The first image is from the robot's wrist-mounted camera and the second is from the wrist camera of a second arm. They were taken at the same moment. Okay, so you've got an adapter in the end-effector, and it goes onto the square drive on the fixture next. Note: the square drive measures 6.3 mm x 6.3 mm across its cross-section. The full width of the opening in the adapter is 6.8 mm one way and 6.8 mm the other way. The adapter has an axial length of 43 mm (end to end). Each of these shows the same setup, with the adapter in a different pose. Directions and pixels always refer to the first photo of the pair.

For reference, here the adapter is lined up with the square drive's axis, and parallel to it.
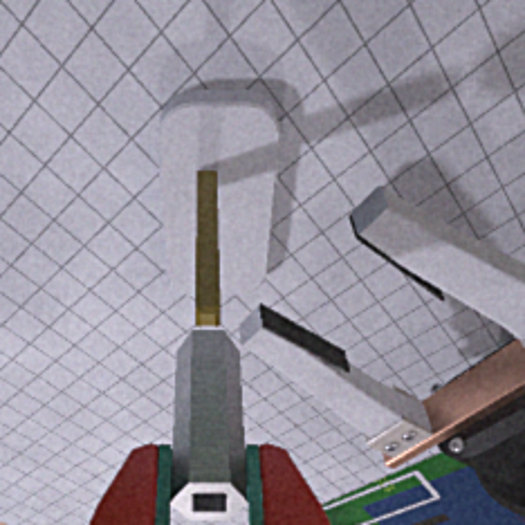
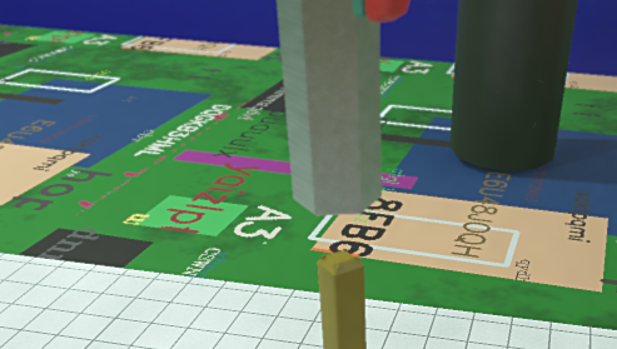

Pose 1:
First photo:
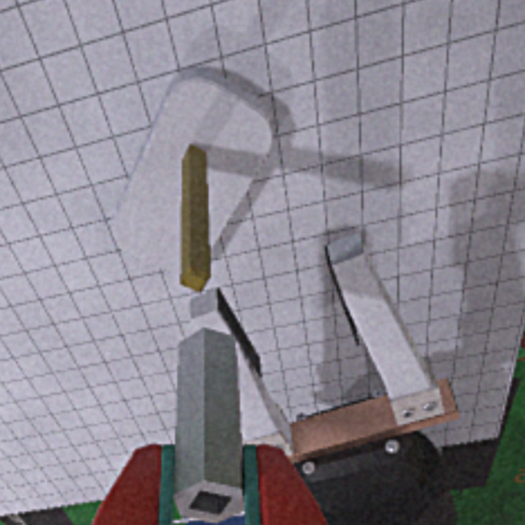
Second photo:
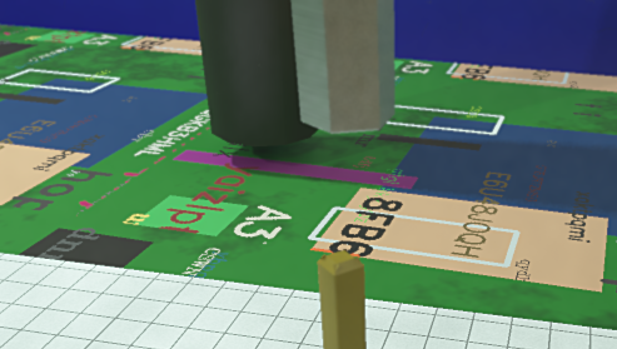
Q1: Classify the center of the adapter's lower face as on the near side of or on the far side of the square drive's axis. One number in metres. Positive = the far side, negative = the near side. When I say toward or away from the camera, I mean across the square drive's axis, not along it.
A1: 0.000

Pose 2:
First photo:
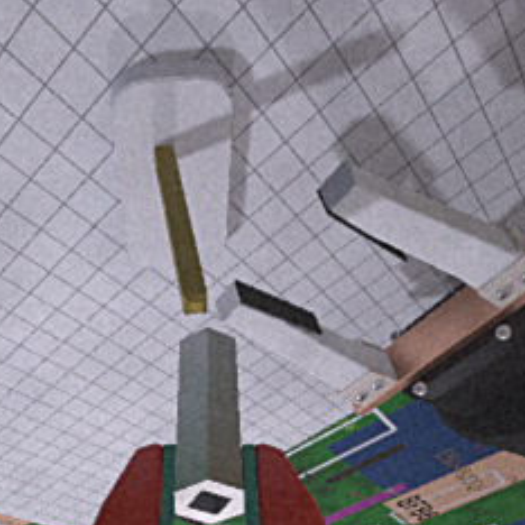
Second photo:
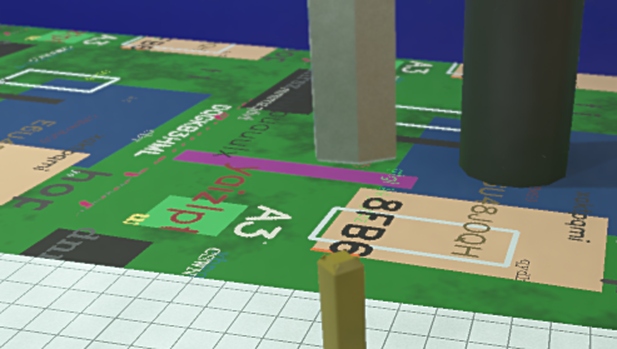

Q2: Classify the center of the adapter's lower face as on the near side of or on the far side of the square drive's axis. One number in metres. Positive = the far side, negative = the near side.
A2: -0.004

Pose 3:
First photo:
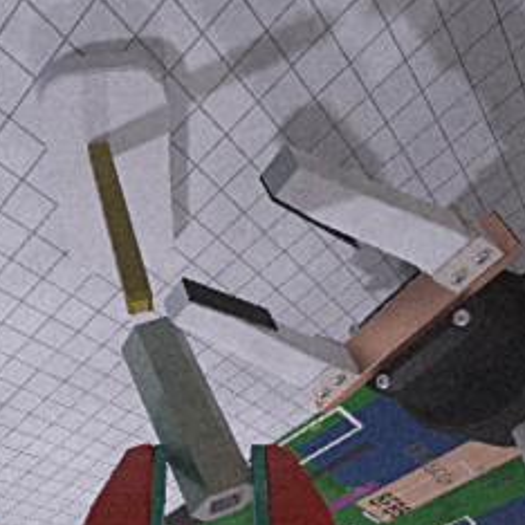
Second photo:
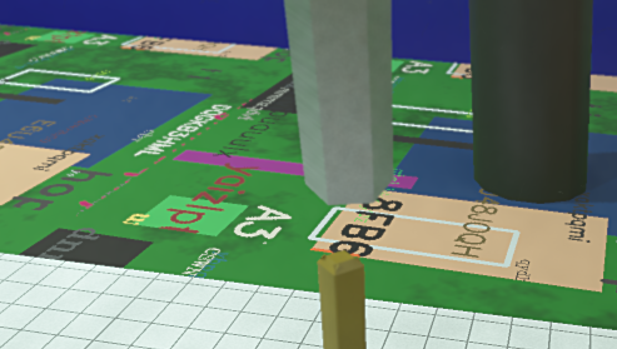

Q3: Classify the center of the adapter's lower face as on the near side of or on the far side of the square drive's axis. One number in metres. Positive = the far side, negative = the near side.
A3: -0.002

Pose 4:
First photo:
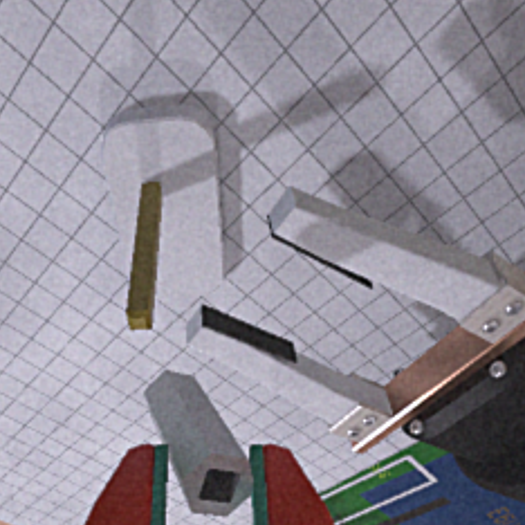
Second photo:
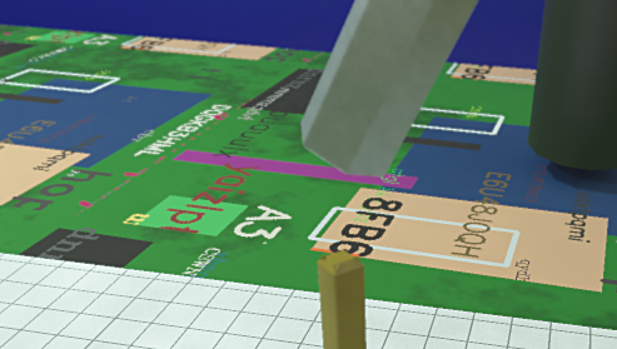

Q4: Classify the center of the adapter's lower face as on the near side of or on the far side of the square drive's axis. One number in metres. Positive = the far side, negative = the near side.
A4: 0.002

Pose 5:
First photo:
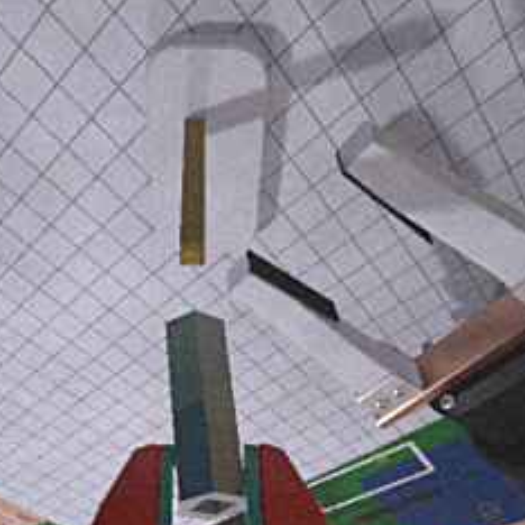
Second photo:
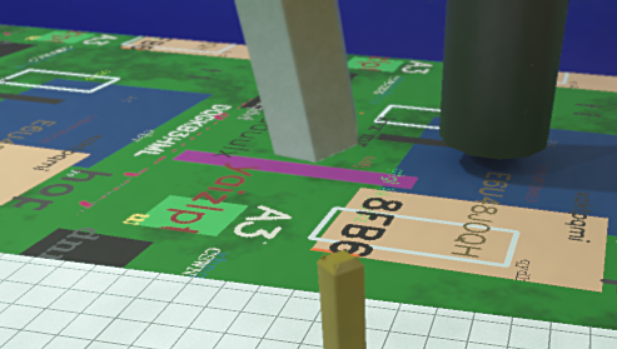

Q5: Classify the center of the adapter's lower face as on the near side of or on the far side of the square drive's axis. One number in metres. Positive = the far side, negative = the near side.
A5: 0.003
